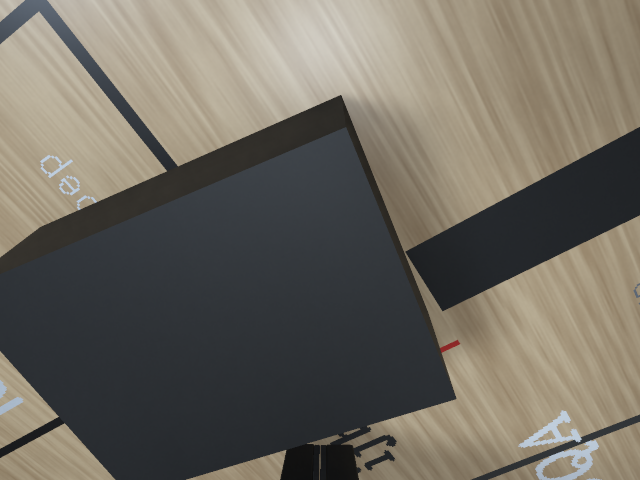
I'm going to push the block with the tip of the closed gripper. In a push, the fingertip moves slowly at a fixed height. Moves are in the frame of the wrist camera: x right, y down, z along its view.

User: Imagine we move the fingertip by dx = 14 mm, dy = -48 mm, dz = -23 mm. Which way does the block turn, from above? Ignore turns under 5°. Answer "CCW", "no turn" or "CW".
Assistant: CCW
